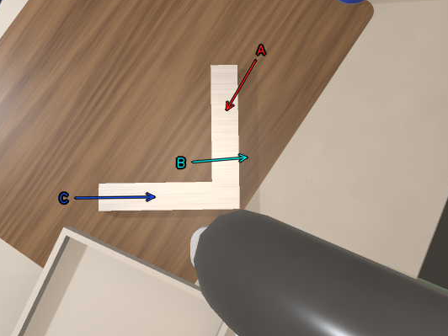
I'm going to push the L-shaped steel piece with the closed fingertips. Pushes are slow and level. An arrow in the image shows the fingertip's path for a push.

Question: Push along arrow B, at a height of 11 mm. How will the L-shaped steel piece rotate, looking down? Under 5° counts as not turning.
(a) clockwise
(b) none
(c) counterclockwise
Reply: b
